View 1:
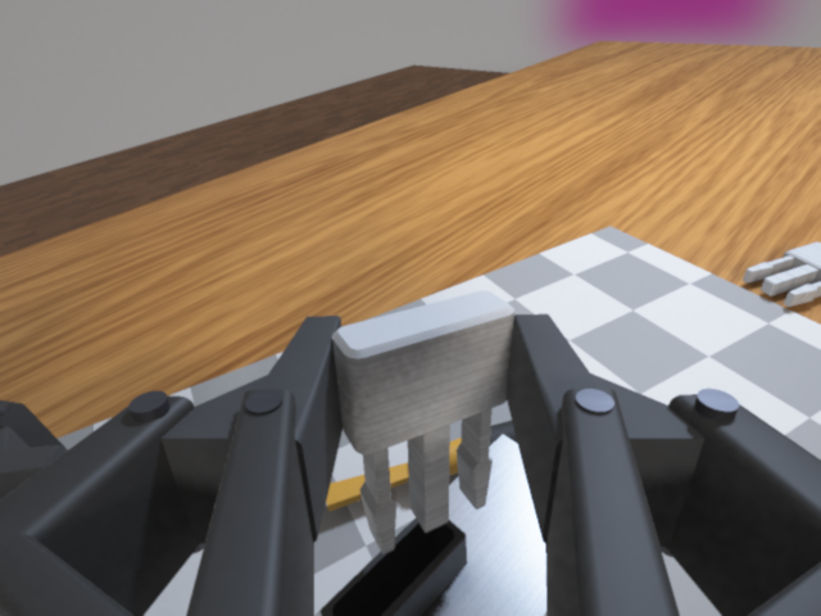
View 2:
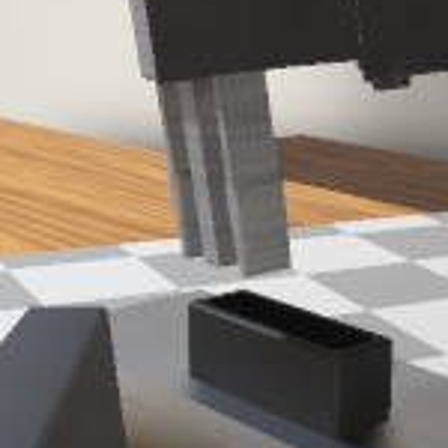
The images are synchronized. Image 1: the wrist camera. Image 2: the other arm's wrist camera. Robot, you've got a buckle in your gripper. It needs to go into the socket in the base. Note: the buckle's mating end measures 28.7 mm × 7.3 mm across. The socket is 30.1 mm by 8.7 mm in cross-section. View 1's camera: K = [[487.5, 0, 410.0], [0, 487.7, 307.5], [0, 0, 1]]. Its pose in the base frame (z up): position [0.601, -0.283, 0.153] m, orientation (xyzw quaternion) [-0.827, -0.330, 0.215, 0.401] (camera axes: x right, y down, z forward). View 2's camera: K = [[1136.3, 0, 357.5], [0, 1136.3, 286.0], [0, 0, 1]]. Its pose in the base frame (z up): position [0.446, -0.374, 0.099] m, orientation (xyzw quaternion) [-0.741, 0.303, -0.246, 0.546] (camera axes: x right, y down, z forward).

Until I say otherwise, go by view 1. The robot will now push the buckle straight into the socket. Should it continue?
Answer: Not yet. Swing the buckle's rear end 5° to the left and 8° nearer to the camera, pivoting on its tip. Twist it 16° anticlockwise, as seen from its rear end. Shift the buckle 9 mm to the left and 7 mm nearer to the camera. Then push it straight in.
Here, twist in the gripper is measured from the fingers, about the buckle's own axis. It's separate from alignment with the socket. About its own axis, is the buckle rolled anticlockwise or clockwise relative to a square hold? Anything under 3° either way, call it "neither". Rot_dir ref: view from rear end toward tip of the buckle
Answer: Anticlockwise
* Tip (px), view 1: (428, 516)
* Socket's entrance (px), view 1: (396, 570)
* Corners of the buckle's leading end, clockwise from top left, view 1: (368, 527), (468, 483), (486, 505), (382, 554)
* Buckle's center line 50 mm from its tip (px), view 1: (426, 317)
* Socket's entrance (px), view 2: (286, 319)
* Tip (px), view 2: (234, 261)
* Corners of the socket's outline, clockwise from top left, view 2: (200, 301), (243, 291), (380, 338), (337, 351)
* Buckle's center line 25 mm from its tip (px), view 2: (210, 97)
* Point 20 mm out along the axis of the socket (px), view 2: (289, 186)
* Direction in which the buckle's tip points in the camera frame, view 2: [0.12, 0.97, 0.22]
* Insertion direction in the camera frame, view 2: [-0.03, 0.96, 0.28]
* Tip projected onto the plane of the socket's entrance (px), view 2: (234, 302)
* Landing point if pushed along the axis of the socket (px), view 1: (430, 532)
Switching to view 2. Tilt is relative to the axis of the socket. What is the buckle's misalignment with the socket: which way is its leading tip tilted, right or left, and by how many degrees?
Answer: Right, 9 degrees
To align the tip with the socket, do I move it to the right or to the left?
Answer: Right
